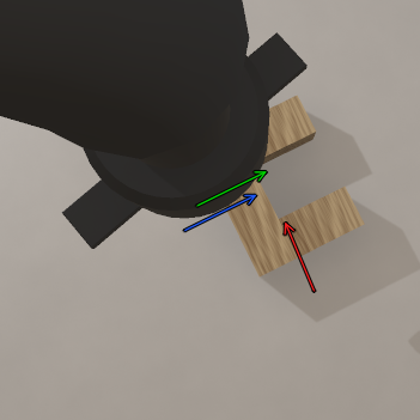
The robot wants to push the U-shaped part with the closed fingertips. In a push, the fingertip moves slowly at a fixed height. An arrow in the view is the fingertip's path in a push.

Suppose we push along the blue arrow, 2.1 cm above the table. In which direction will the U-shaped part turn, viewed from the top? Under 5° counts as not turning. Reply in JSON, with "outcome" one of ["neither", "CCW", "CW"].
{"outcome": "neither"}
